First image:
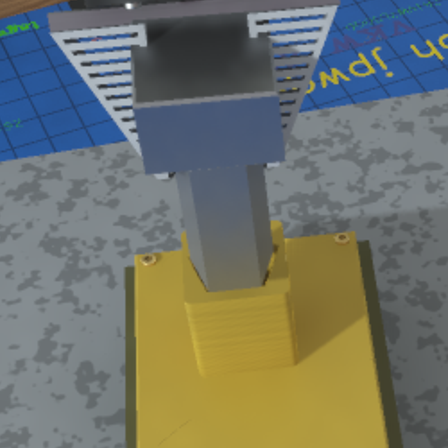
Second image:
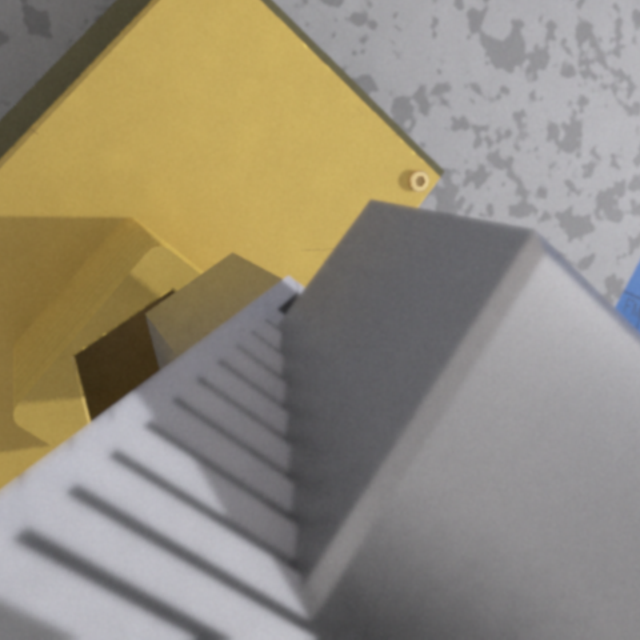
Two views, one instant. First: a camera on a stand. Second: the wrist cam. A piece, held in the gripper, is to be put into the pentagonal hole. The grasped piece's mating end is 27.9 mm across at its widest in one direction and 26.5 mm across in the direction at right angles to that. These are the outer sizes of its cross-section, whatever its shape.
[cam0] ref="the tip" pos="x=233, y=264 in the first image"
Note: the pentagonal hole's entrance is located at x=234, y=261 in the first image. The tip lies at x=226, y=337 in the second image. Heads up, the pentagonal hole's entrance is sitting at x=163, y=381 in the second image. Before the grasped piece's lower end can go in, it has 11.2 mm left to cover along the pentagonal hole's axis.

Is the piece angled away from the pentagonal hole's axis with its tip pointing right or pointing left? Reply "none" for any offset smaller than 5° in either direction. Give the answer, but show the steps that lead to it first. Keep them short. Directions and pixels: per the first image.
Tip at x=233, y=264
50 mm back along its center line: x=216, y=152
If it were straight, that would be at x=213, y=149
The difference has a component of 2.5 px right
At about 3.26 px/mm, that's 2.5 / 3.26 = 0.8 mm
Its tail end leans asin(0.8 / 50) = 1° that way, so its tip points left
Answer: none

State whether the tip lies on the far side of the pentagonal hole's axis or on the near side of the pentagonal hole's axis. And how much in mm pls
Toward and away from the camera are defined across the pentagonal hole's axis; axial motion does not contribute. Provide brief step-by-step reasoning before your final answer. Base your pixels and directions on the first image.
The first image: tip at x=233, y=264, pentagonal hole at x=234, y=261
The second image: tip at x=226, y=337, pentagonal hole at x=163, y=381
Let g be the gap along the axis, d the offset away from the first image's camera, and s the offset to the right in the first image
s ≈ -0.6 mm
In the first image it looks -1.0 mm out along the axis: 0.73 g + 0.69 d = -1.0
In the second image it looks 12.1 mm across the axis (right is positive): -0.89 d - 0.45 s = 12.1
Solving: g = 11.2 mm, d = -13.3 mm
Answer: near side, 13.3 mm

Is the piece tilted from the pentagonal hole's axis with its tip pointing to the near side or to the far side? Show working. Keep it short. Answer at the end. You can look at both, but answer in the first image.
If it were straight, the piece would be seen about 46° from end-on
It's seen about 45° from end-on
Its tail end leans 46 - 45 = 1° to the near side, so its tip points to the far side
Answer: far side
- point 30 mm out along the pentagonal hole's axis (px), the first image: x=223, y=196
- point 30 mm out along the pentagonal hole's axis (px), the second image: x=201, y=450
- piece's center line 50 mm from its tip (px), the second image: x=343, y=447
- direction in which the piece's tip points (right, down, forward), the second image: [-0.44, 0.00, 0.90]
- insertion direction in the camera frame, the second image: [-0.43, -0.04, 0.90]
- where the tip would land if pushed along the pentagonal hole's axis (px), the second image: x=210, y=320
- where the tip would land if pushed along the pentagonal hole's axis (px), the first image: x=237, y=287

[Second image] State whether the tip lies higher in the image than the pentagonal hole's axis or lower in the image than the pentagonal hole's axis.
higher

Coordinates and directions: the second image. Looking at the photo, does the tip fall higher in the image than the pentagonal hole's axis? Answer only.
yes

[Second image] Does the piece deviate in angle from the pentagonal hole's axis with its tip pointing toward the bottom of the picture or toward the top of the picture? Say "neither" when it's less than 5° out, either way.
neither

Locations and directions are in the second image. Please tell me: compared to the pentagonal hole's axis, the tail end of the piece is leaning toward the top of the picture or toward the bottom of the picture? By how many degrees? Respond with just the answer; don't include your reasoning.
up, 2°
